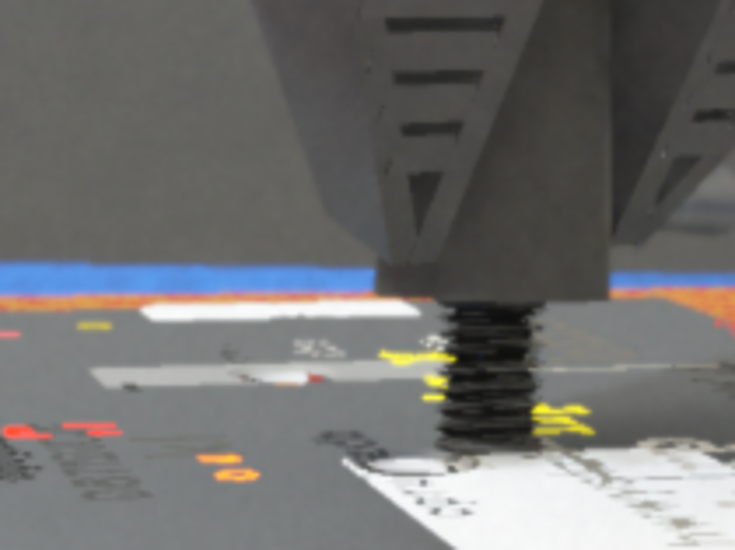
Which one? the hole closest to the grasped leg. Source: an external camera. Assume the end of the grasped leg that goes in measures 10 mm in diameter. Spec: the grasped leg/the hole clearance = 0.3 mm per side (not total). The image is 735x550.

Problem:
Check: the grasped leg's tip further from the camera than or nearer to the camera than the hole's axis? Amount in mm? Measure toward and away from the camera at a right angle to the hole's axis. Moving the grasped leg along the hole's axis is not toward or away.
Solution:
1.6 mm further

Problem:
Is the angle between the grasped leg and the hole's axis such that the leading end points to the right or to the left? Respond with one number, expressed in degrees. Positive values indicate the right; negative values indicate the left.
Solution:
+0.2

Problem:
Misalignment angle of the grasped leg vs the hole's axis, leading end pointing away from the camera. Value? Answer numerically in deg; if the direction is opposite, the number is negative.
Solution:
-5.6

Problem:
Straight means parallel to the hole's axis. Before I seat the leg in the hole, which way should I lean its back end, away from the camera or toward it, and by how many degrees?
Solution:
Toward the camera, by 5.6 degrees.

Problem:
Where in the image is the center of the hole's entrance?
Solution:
(414, 462)

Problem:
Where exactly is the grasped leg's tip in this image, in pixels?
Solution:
(487, 449)

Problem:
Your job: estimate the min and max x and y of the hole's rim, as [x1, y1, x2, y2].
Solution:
[355, 451, 473, 474]

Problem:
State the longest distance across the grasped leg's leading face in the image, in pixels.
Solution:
108

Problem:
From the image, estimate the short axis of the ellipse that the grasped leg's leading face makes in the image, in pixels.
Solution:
10

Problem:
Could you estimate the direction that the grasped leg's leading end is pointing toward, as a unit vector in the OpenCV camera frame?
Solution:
[-0.02, 0.98, 0.22]

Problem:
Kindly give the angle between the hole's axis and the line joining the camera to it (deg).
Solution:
78.8

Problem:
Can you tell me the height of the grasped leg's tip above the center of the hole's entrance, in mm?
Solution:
1.1

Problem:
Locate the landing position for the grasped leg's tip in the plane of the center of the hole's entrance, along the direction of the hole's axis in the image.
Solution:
(487, 460)

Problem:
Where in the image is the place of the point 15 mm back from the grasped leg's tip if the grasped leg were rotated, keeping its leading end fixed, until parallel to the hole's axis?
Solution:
(493, 278)

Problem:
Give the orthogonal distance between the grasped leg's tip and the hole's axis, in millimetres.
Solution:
6.7
